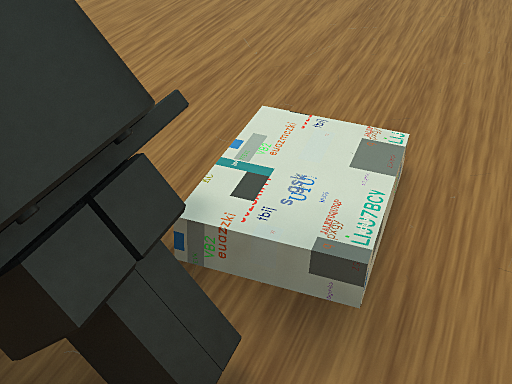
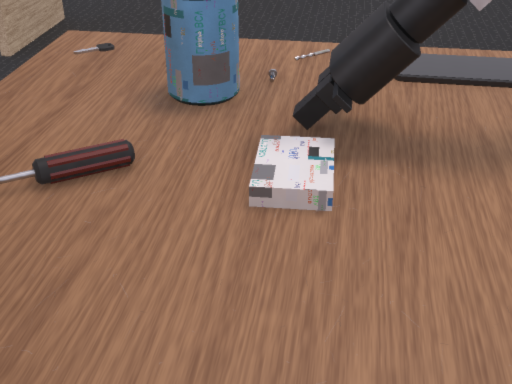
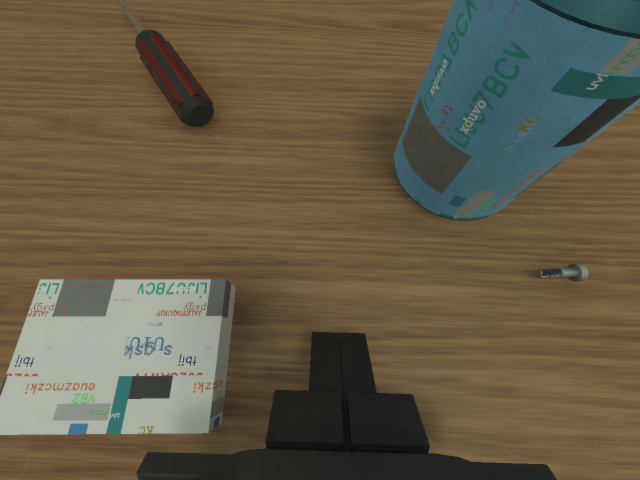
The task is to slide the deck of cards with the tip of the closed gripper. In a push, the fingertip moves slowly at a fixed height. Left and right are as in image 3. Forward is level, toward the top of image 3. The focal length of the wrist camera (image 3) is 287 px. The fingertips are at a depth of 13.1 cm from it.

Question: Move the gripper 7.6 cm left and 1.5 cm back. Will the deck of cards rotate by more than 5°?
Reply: Yes

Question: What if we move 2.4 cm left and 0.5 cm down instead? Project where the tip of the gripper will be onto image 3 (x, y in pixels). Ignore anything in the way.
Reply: (285, 348)

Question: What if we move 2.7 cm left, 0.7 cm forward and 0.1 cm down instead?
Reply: (279, 332)

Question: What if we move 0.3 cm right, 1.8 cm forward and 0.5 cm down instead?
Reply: (342, 309)

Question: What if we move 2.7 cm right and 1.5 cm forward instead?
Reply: (392, 315)
